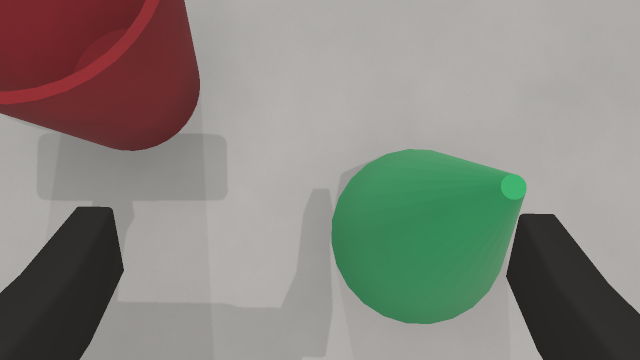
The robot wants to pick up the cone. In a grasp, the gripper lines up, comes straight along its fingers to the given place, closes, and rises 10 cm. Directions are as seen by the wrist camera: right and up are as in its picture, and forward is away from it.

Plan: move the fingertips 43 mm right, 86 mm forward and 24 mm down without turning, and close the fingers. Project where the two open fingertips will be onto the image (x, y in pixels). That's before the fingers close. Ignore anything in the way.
(332, 285) and (556, 288)

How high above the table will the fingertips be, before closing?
60 mm

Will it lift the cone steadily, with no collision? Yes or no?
No

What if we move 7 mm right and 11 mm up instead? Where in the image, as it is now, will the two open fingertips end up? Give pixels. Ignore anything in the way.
(156, 182) and (549, 188)
